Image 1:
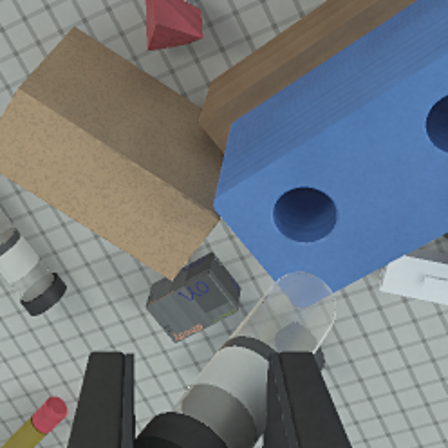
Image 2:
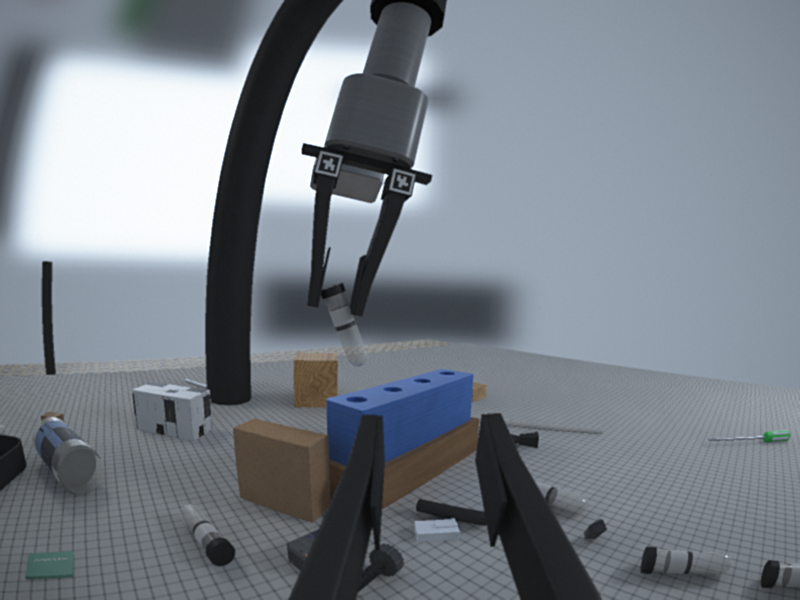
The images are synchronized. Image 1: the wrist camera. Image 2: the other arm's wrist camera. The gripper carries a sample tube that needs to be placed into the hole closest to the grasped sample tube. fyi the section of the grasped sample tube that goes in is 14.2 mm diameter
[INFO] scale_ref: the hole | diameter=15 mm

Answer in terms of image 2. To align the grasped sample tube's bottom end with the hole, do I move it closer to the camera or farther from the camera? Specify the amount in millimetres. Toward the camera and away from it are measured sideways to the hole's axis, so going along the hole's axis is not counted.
3 mm farther

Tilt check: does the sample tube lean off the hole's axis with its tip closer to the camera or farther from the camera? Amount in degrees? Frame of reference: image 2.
4° farther

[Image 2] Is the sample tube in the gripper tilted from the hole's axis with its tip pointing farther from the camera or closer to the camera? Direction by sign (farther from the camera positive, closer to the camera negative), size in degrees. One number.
4
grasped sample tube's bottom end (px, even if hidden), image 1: (313, 289)
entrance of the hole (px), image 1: (304, 216)
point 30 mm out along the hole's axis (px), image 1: (303, 289)
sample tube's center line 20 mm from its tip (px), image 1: (274, 343)
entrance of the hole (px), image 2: (356, 399)
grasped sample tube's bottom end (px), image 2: (360, 365)
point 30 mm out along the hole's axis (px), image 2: (357, 358)
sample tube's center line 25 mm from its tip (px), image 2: (348, 332)
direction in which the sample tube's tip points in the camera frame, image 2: [0.32, 0.93, 0.15]
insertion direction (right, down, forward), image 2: [-0.03, 1.00, 0.05]
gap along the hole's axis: 26 mm
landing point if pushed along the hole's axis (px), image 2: (360, 400)
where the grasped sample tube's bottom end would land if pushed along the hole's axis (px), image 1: (312, 227)

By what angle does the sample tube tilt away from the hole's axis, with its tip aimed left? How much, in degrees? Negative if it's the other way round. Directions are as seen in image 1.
-22

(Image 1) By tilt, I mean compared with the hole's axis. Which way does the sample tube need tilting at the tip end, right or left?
Left
